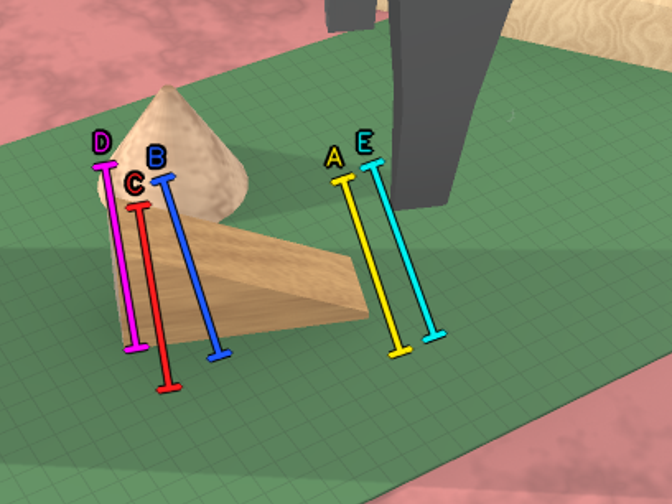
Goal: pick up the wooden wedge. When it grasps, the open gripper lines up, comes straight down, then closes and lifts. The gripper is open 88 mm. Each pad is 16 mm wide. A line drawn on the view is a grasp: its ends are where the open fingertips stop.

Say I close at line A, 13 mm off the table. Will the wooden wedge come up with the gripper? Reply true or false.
false
